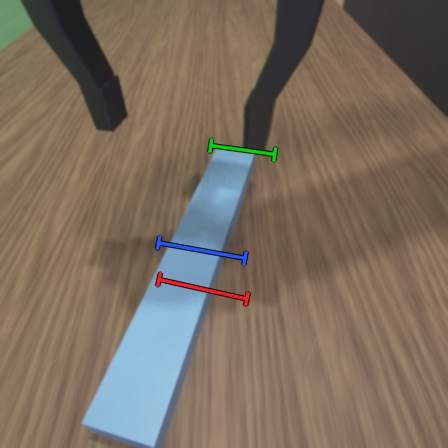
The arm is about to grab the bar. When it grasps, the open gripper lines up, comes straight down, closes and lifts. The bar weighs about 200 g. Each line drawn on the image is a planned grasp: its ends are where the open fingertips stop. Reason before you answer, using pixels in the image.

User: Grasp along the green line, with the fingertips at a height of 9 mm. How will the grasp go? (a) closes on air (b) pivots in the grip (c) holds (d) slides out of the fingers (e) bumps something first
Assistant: Open fingertips: [210, 145] and [274, 154]
Way in: clear.
Between the pads: nothing. They close 6 mm to the side of it.
Answer: a
